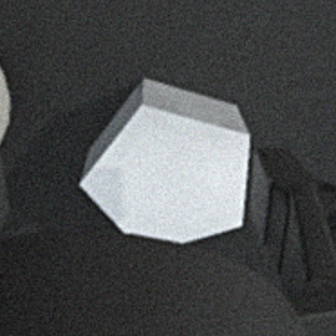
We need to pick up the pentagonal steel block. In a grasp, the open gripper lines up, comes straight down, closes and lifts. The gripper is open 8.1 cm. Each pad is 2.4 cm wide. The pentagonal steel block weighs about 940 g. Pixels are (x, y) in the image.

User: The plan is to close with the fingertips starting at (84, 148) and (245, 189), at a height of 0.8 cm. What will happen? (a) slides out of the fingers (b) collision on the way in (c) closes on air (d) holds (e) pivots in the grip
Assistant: d
